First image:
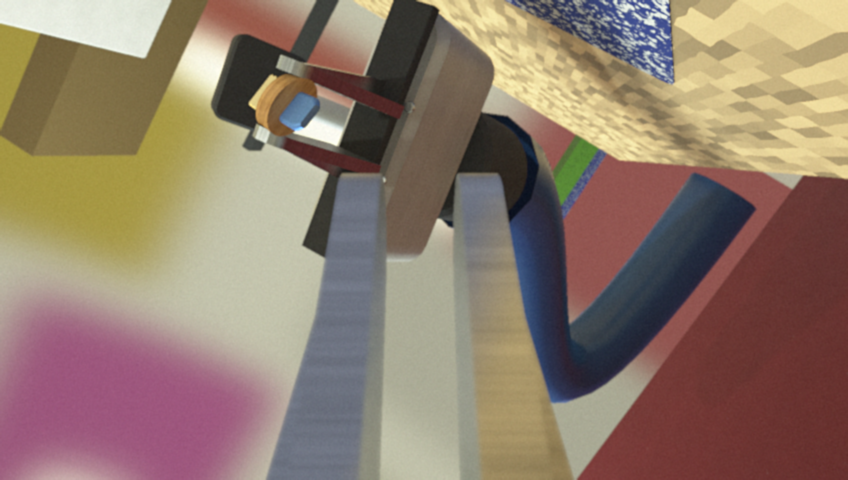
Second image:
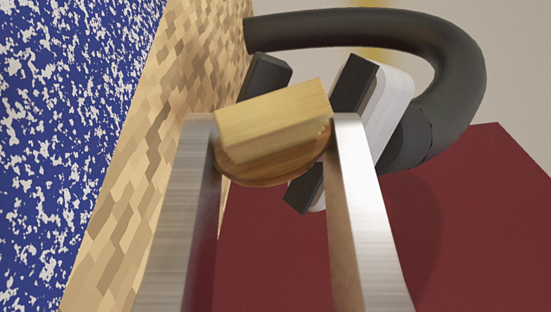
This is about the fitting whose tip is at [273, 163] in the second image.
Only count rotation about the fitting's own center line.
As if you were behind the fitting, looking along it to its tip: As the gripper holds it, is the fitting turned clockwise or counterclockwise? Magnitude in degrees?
Counterclockwise, 19 degrees
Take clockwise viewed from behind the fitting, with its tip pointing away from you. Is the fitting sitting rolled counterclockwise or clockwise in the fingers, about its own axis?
Counterclockwise
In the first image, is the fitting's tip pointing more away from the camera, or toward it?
Toward
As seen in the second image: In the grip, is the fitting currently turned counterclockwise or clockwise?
Counterclockwise
